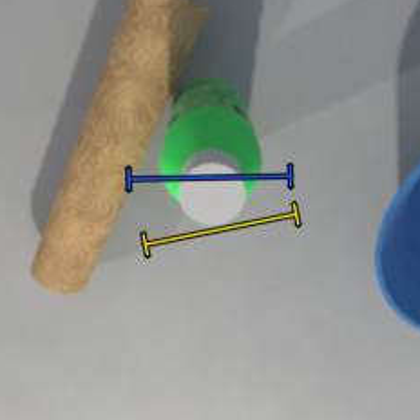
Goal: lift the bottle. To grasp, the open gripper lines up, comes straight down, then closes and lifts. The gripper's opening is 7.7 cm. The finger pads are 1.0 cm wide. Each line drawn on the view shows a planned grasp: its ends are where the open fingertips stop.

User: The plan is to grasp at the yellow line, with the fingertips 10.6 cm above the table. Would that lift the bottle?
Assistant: No.
